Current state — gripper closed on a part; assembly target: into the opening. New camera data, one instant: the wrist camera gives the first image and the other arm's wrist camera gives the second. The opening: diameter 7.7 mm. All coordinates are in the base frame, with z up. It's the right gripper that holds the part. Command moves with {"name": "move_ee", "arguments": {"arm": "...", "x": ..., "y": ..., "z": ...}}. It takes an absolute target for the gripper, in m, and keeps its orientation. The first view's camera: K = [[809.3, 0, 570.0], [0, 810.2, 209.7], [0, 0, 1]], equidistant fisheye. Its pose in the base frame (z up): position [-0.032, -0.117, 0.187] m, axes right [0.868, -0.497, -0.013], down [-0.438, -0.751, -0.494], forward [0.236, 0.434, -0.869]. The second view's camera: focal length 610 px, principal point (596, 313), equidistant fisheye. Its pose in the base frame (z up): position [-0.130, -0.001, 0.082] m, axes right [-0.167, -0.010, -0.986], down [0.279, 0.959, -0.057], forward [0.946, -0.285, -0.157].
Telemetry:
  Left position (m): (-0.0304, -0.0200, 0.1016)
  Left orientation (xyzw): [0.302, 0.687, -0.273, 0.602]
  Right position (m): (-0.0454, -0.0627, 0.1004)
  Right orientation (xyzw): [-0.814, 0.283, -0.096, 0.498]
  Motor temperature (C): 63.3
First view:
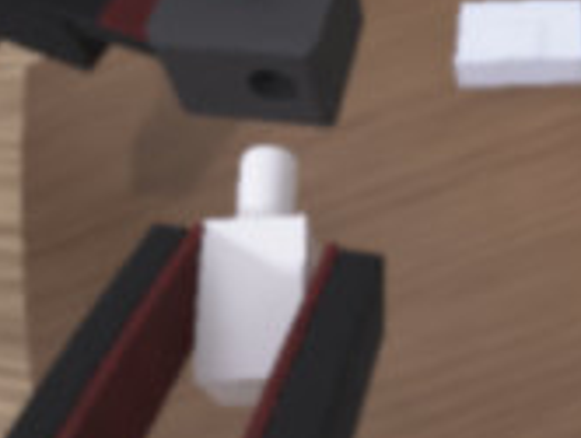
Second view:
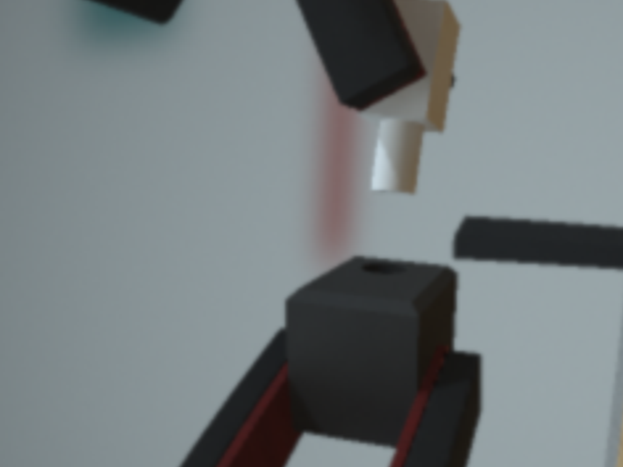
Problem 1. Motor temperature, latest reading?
63.3 C
